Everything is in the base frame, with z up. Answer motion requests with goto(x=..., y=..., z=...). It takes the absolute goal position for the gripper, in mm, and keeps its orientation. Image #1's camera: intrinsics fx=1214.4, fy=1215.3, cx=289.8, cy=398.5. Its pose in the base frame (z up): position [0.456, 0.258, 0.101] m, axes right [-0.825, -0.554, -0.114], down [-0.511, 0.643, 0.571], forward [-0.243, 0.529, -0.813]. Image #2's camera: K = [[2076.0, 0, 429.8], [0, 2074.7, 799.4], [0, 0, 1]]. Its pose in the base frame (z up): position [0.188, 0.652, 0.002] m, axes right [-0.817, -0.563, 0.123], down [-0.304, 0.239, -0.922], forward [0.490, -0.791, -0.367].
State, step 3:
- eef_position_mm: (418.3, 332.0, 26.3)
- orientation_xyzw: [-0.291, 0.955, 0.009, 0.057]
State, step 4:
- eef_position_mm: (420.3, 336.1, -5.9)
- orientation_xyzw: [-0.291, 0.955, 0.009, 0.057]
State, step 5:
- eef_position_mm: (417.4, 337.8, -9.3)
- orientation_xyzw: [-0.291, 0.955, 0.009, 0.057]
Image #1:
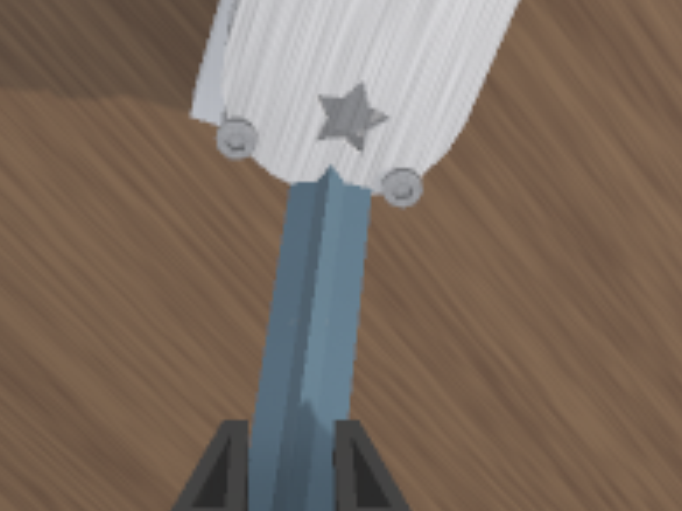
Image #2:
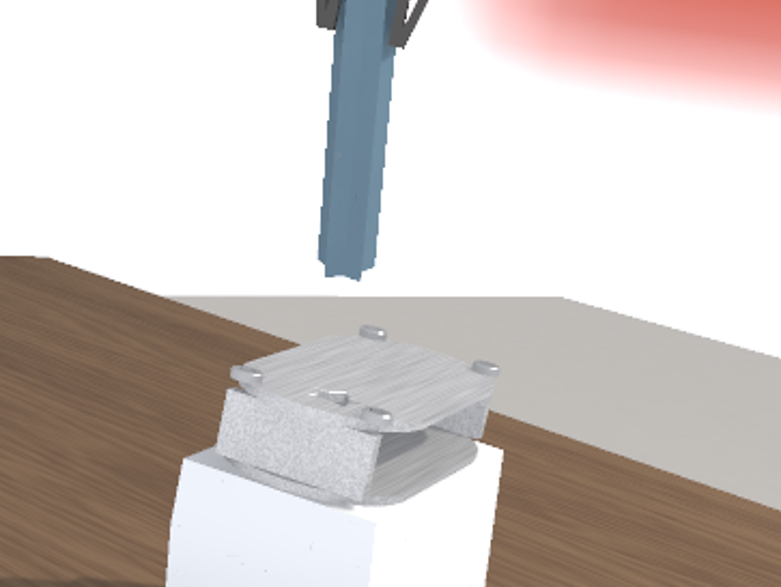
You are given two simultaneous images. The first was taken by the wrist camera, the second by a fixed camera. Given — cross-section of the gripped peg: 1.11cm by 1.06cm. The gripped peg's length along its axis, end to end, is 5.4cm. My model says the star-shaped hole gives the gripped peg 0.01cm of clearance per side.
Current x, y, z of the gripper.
(417.4, 337.8, -9.3)

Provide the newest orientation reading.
[-0.291, 0.955, 0.009, 0.057]

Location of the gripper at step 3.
(418.3, 332.0, 26.3)

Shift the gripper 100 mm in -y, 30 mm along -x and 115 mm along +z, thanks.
goto(x=387.4, y=237.8, z=105.7)

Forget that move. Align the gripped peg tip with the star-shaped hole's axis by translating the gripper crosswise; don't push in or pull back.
goto(x=414.6, y=335.8, z=-9.7)
